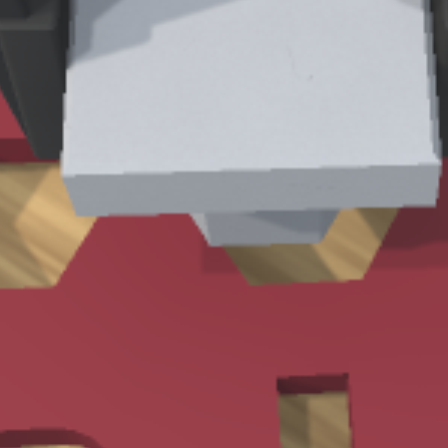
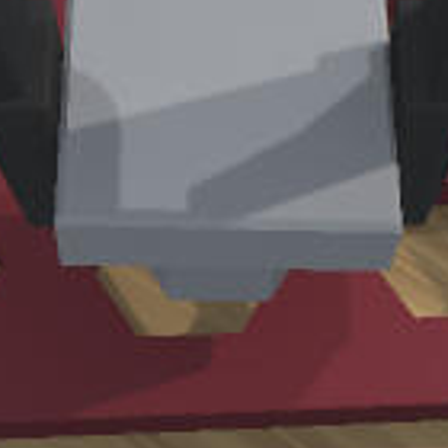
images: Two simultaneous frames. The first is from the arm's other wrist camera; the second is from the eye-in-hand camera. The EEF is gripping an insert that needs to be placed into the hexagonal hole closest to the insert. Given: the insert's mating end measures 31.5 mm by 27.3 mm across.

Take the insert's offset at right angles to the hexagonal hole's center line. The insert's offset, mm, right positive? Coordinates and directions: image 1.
-5.2 mm
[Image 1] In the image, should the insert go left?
No
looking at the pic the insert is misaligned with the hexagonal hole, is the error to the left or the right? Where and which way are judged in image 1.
to the left
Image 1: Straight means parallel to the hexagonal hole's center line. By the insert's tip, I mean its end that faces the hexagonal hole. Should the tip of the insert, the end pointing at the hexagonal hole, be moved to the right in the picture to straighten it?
No
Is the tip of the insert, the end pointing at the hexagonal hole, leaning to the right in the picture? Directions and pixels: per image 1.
Yes
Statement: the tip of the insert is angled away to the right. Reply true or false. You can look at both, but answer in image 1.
true
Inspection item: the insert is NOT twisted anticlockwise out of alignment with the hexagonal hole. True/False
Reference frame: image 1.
True
